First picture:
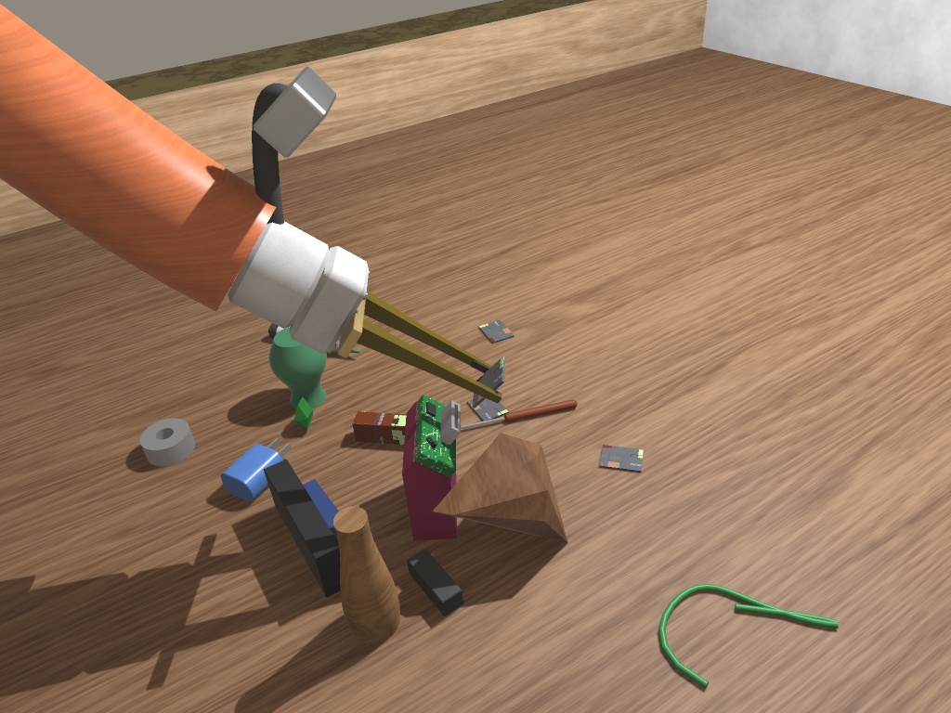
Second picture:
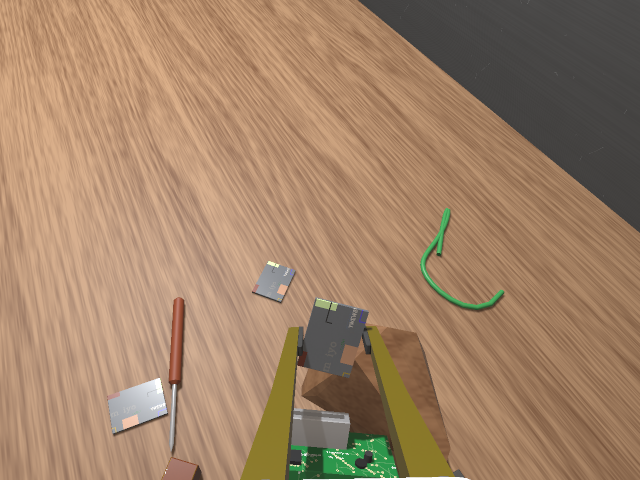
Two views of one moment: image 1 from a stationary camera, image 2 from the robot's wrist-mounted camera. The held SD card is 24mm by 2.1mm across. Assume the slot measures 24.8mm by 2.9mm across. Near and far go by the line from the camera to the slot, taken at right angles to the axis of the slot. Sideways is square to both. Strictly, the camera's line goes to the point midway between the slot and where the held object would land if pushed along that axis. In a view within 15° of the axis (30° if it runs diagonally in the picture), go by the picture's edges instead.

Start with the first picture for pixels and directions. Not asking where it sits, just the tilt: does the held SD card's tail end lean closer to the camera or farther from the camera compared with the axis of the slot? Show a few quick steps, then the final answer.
If it were straight, the held SD card would be seen about 60° from end-on
It's seen about 53° from end-on
Its tail end leans 60 - 53 = 7° closer to the camera, so its leading end points farther from the camera
Answer: Closer
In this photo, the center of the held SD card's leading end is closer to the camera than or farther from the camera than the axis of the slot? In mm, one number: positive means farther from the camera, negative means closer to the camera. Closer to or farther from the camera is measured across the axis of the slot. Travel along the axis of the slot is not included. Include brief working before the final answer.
The first picture: leading end at x=474, y=395, slot at x=456, y=415
The second picture: leading end at x=322, y=370, slot at x=317, y=414
Let g be the gap along the axis, d the offset away from the first picture's camera, and s the offset to the right in the first picture
s ≈ -0.2 mm
In the first picture it looks 18.7 mm out along the axis: 0.84 g + 0.54 d = 18.7
In the second picture it looks -0.3 mm across the axis (right is positive): -0.94 d + 0.34 s = -0.3
Solving: g = 22.1 mm, d = 0.2 mm
Answer: 0.2
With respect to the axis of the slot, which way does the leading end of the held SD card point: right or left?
Left
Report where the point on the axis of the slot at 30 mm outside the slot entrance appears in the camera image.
x=481, y=387
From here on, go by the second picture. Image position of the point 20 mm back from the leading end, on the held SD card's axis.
x=334, y=329
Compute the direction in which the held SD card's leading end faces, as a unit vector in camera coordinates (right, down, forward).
[-0.26, 0.95, 0.15]
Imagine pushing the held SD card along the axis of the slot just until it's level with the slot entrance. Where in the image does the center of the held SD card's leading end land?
x=316, y=414
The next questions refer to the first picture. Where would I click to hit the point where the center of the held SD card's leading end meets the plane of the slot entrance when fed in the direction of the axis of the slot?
x=456, y=415
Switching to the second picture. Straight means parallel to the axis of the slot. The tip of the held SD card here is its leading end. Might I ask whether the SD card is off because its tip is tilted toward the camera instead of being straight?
Yes
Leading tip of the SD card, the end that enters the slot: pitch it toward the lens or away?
Away
